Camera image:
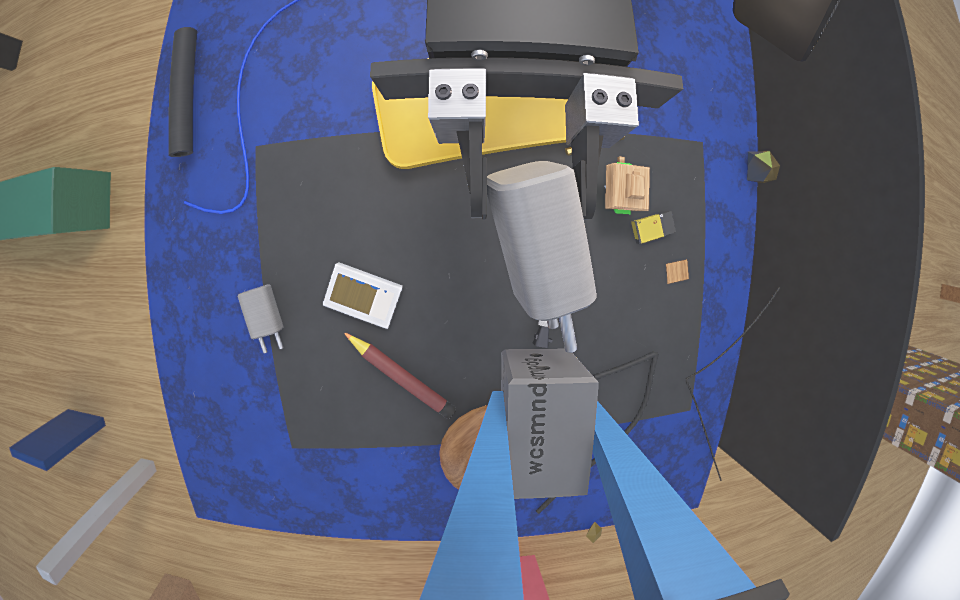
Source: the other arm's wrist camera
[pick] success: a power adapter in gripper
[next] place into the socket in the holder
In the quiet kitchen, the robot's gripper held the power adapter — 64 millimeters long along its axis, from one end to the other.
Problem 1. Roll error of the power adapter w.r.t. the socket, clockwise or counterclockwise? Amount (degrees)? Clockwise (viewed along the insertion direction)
Counterclockwise, 8.4°

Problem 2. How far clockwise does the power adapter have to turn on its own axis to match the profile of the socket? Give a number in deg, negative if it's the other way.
8.4

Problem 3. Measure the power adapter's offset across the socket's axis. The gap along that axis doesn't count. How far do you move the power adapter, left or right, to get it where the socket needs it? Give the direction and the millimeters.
8.5 mm left

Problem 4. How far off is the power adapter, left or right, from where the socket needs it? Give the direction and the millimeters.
8.5 mm right

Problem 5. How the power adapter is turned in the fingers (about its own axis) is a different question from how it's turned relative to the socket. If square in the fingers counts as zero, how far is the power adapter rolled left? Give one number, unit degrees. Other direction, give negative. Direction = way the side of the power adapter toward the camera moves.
-11.0

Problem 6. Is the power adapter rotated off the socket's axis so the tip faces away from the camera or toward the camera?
Away

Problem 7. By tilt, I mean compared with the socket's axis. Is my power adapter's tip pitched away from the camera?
Yes.

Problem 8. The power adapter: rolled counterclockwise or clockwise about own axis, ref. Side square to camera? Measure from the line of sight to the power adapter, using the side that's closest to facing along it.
Counterclockwise

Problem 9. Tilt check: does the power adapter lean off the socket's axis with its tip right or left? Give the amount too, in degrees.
Right, 11.7°

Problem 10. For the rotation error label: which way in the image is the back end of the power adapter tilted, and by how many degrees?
Left, 11.7°

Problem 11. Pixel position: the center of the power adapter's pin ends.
(562, 338)

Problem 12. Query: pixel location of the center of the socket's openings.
(539, 361)

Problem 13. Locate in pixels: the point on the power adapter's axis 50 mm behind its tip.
(534, 211)

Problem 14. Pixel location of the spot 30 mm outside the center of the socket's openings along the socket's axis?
(541, 284)

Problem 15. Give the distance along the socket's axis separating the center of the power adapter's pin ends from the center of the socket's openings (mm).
10.3 mm

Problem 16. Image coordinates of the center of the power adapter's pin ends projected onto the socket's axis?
(540, 335)

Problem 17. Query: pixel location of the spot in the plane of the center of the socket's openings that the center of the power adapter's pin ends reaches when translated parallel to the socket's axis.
(560, 364)
